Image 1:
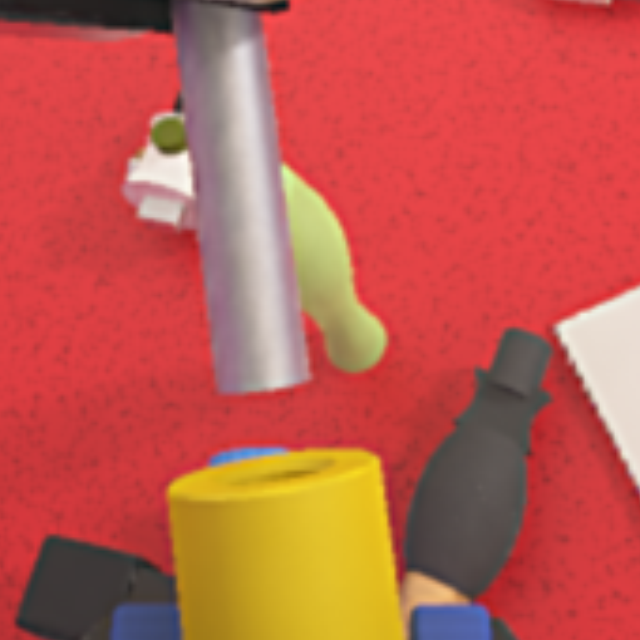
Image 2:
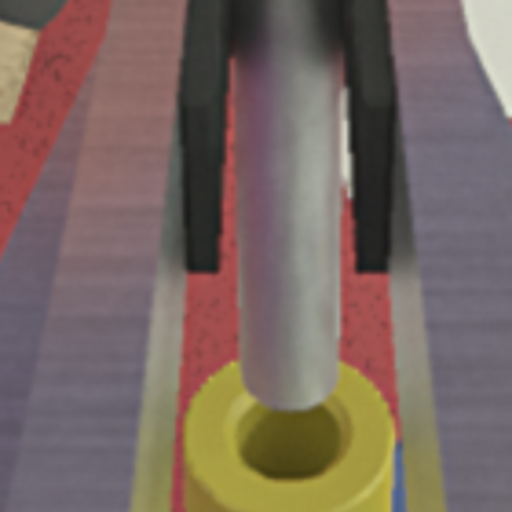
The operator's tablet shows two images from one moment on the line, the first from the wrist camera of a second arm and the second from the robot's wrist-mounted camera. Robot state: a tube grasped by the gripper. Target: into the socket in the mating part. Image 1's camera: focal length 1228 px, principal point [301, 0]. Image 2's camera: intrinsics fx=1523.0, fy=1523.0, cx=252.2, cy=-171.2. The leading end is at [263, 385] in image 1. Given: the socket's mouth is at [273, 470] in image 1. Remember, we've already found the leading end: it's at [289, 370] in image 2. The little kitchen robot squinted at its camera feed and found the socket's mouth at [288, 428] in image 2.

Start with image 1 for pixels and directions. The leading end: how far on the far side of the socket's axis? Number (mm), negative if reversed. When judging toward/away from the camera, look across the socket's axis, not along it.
-0.1
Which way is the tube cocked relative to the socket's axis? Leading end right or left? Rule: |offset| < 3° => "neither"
neither
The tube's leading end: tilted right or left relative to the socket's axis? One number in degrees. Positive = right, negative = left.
0.2
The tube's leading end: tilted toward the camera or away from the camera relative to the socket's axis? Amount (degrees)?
toward, 0.1°
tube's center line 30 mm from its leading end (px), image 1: [225, 81]
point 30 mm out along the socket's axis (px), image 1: [234, 158]
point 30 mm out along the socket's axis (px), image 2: [287, 187]
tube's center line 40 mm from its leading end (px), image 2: [287, 18]
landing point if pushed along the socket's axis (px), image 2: [289, 429]
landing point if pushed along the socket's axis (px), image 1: [274, 470]
